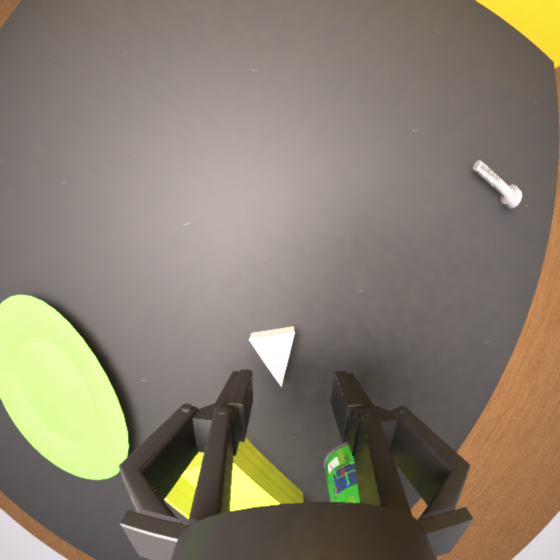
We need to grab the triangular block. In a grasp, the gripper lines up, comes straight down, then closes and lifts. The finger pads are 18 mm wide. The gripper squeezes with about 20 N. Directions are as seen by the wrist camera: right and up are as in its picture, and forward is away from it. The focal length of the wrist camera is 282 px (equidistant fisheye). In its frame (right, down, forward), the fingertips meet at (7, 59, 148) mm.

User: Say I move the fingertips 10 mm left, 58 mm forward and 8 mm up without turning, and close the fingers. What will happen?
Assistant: A finger catches its edge, and pushes it aside.

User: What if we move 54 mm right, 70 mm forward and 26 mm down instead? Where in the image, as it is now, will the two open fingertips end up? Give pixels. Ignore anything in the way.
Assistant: (327, 383) and (378, 381)

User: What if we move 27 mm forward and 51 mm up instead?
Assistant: (255, 292) and (325, 294)
